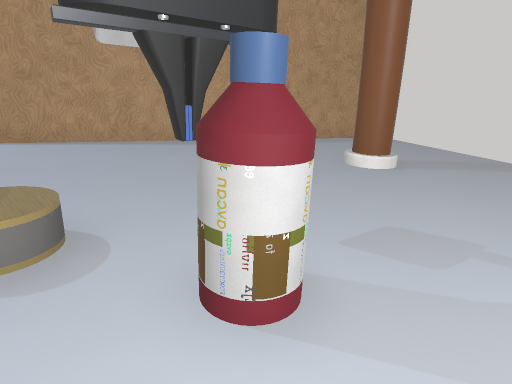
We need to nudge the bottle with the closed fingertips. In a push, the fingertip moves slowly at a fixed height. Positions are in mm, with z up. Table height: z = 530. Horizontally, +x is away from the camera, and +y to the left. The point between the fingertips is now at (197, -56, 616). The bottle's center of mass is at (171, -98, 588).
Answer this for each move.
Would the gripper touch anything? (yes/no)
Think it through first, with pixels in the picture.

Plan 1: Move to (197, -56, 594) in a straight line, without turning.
Path of the gripper's tip: (185, 139) to (186, 175)
Height above the table: 86 mm to 64 mm
Nothing is in the way.
Answer: no
